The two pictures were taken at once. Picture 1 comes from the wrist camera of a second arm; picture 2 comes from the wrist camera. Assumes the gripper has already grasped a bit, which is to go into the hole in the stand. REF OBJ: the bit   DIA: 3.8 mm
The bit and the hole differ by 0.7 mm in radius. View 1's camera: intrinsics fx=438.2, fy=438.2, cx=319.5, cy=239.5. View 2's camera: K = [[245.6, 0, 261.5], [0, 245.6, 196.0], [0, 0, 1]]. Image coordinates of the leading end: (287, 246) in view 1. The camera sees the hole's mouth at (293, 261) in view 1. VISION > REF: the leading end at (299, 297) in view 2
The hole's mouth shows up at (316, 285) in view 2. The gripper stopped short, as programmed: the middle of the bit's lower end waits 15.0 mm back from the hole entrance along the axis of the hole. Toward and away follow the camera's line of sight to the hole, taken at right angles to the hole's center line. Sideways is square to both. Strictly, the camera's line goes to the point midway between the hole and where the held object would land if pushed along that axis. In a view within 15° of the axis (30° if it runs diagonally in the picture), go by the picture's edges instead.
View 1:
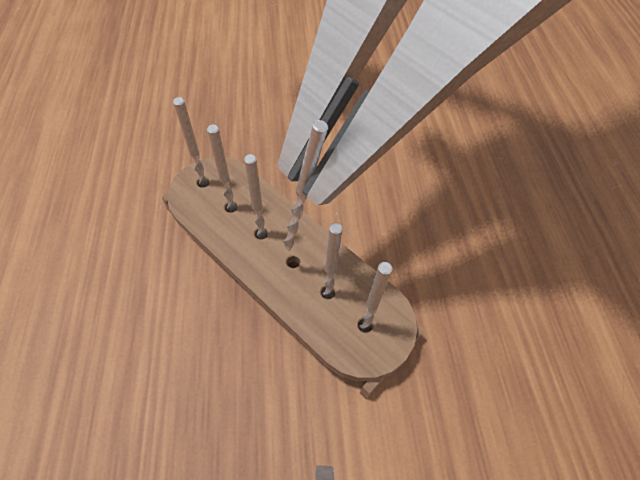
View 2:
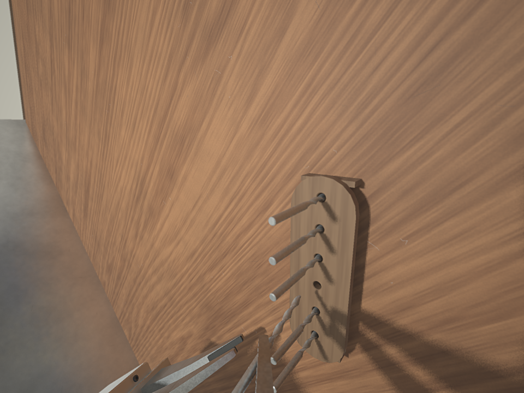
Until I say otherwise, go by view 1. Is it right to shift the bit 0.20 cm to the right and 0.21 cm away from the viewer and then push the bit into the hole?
Not yet. Swing the bit's back end 9.4° to the left, pivoting on its leading end. Then make that move, and guide it straight in.
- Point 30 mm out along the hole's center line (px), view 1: (291, 216)
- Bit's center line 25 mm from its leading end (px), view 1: (298, 204)
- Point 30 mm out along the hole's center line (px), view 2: (288, 314)
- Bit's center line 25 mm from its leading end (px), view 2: (276, 332)
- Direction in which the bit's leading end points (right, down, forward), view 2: [0.54, -0.35, 0.77]
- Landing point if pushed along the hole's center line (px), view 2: (312, 284)
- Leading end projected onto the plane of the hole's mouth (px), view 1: (288, 266)

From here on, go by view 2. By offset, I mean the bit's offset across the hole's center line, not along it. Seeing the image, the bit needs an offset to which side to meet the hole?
The right

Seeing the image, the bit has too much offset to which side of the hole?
The left
